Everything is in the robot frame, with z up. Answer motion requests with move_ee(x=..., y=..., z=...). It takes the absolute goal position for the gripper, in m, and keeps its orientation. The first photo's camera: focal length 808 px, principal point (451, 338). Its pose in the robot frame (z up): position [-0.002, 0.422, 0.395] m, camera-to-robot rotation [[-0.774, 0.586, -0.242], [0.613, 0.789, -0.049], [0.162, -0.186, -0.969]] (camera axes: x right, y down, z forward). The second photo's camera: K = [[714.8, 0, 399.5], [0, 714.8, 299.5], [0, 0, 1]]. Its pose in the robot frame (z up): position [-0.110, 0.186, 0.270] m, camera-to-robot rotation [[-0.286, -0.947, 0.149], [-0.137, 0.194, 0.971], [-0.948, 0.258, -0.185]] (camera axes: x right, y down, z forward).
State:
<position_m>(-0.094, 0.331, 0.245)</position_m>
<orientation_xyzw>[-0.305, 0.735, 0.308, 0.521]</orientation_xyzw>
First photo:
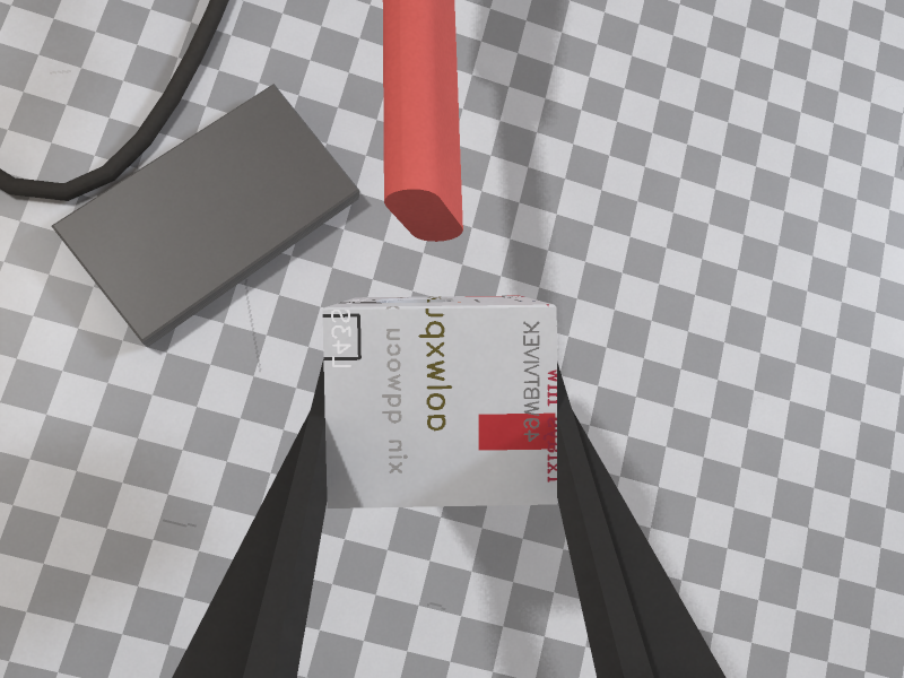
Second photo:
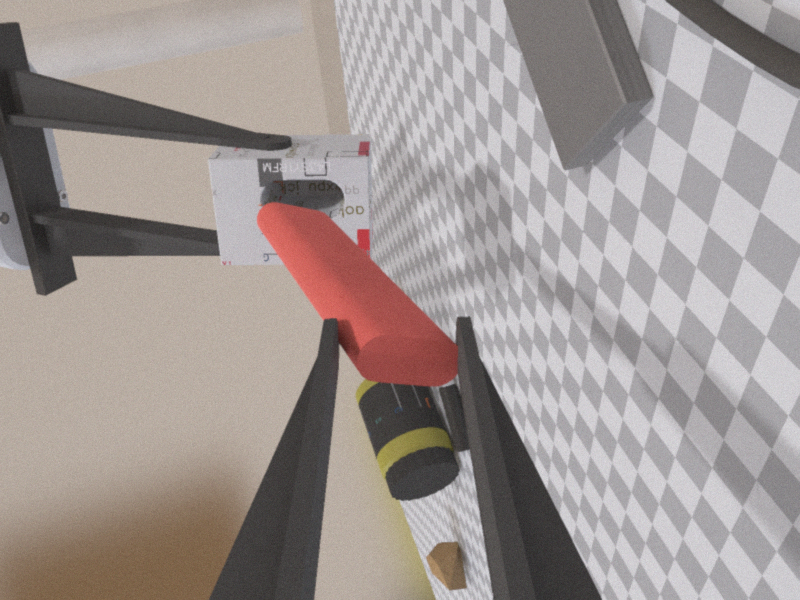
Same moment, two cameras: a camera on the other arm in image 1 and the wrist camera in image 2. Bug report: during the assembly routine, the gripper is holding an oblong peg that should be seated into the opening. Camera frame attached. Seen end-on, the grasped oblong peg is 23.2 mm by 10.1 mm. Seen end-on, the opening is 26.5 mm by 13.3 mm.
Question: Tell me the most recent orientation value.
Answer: [-0.305, 0.735, 0.308, 0.521]
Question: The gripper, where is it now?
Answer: (-0.094, 0.331, 0.245)
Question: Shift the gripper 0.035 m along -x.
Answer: move_ee(x=-0.129, y=0.331, z=0.245)
